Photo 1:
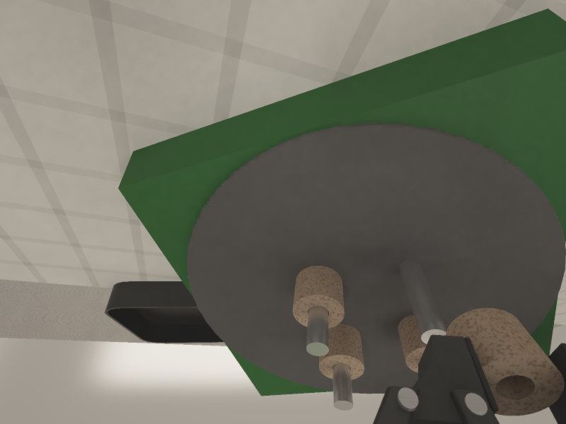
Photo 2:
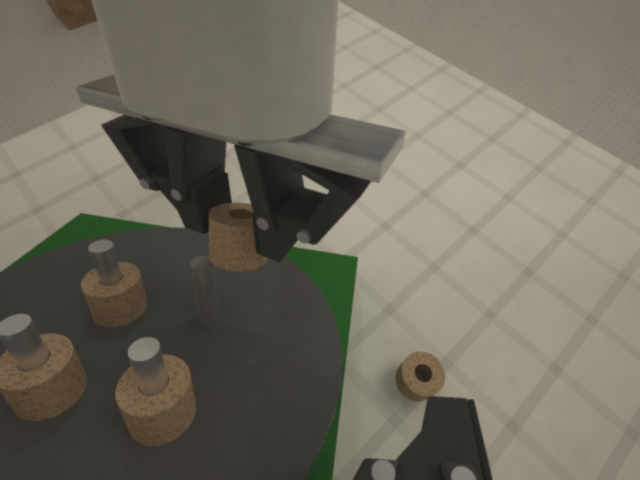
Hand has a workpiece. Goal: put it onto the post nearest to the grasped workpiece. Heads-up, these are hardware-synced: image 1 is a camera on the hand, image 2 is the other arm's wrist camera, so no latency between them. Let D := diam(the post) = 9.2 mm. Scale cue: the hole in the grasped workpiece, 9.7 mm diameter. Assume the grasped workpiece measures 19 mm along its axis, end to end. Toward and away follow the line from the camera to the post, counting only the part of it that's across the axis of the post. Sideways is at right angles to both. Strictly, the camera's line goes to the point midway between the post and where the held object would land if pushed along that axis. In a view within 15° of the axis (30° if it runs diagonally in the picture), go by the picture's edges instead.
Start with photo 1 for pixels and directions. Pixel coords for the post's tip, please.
[434, 337]
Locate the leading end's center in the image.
[482, 335]
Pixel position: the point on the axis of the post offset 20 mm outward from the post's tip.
[455, 395]
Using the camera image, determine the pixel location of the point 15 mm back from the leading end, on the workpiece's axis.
[507, 375]
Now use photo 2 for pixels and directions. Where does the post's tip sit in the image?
[202, 262]
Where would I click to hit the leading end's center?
[239, 256]
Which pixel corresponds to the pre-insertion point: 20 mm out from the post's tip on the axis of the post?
[196, 221]
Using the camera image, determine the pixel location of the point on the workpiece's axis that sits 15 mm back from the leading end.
[240, 223]
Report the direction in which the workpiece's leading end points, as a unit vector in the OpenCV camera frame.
[-0.13, 0.89, 0.44]
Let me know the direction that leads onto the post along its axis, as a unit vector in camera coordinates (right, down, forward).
[-0.08, 0.82, 0.57]
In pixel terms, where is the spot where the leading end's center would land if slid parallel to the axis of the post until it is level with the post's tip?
[239, 263]
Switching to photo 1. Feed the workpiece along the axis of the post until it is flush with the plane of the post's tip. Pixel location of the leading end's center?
[478, 326]
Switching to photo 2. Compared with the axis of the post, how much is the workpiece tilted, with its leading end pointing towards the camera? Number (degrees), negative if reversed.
+7.7
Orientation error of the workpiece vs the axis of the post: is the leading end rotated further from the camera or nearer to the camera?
nearer
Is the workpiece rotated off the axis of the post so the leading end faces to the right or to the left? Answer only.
left
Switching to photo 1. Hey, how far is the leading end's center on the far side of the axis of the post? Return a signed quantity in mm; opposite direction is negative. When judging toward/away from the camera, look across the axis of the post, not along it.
-0.8
